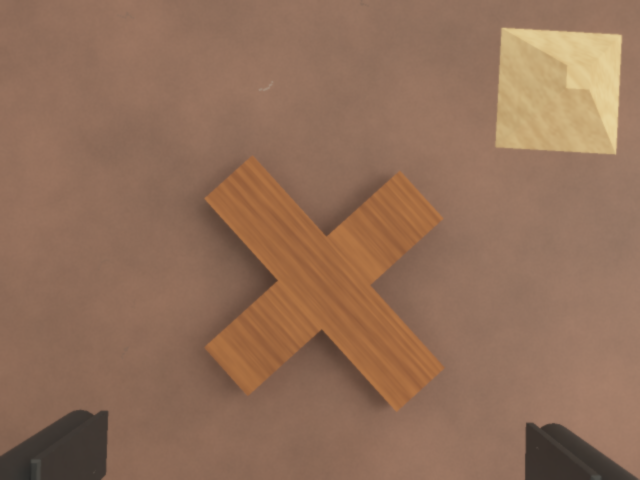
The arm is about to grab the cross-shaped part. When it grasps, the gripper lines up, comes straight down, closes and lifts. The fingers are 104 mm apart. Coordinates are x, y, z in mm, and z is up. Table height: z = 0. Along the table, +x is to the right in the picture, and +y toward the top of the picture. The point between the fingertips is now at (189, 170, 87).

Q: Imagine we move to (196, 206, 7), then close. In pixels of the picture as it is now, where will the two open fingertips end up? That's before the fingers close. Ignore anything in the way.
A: (200, 283) and (473, 291)

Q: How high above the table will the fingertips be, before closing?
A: 7 mm

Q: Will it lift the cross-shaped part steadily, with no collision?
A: Yes.
